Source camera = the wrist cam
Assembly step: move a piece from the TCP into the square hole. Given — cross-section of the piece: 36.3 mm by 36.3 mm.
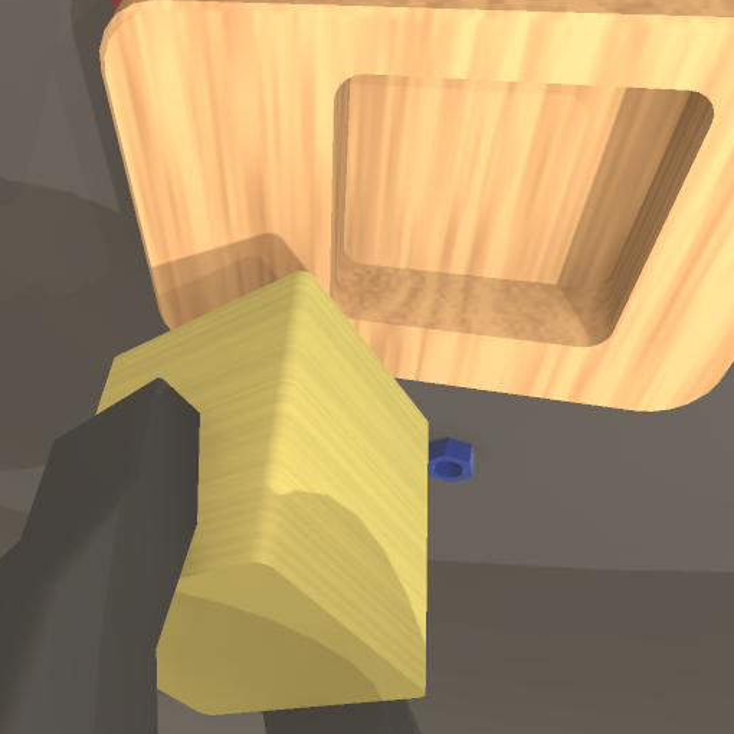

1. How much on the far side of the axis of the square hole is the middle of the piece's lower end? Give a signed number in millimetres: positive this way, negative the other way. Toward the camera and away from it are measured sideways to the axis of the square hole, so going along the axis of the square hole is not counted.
+27.4

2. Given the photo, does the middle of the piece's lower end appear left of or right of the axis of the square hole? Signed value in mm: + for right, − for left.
-24.2

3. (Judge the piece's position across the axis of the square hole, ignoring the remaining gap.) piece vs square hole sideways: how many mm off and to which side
24.2 mm, left

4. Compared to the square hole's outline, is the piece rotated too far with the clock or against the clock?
against

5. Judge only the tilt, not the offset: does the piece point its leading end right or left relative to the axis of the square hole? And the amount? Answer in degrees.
Left, 6°

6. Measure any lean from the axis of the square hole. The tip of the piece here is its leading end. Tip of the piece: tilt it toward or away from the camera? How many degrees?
Toward, 5°

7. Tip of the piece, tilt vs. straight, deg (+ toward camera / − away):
-5°

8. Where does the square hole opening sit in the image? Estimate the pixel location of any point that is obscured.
(485, 228)

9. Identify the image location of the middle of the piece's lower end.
(270, 393)

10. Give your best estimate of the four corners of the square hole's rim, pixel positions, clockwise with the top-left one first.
(334, 72), (726, 92), (604, 350), (329, 316)

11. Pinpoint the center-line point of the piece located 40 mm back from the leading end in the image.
(231, 633)

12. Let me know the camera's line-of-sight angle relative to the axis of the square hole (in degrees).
41°

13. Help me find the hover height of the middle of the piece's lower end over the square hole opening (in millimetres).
12.4 mm

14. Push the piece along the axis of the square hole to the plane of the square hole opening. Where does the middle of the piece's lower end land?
(287, 333)

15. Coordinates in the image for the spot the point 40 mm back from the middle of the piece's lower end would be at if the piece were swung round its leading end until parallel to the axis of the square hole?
(201, 636)

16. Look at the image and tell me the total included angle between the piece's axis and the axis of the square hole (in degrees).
7°
